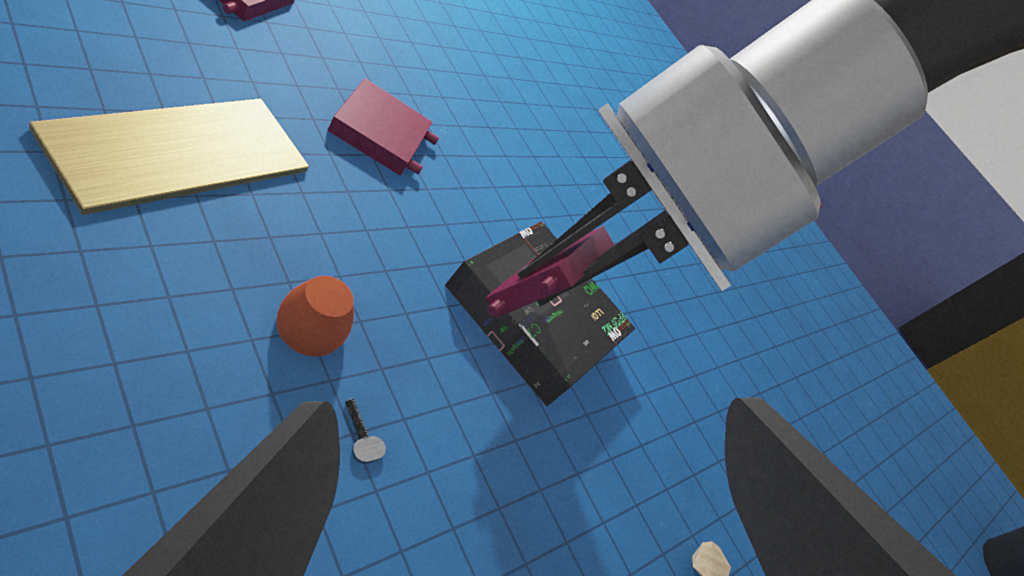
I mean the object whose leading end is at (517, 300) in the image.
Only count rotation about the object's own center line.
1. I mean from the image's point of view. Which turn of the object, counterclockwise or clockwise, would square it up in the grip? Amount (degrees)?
Counterclockwise, 6°
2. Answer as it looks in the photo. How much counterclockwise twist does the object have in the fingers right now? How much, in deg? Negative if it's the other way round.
-6
